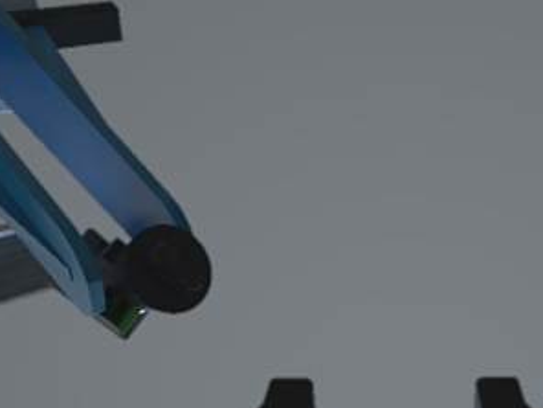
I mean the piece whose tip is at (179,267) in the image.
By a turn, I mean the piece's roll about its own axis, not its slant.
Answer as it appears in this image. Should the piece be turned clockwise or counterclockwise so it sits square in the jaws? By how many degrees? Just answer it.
clockwise, 32°
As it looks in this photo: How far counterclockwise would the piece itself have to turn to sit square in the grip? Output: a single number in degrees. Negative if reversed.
-32
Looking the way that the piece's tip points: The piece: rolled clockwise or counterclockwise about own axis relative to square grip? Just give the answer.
clockwise
